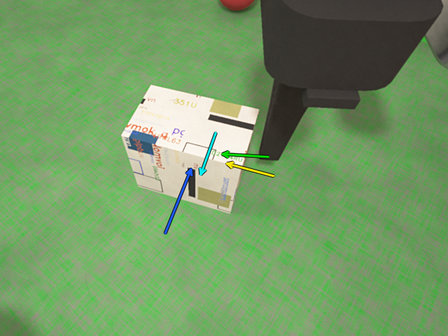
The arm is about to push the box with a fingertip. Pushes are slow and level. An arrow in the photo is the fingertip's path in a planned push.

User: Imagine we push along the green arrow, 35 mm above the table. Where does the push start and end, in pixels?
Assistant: From (268, 156) to (222, 154)

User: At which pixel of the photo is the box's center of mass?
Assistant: (192, 152)

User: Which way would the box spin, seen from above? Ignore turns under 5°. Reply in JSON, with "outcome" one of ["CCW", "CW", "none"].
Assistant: {"outcome": "none"}
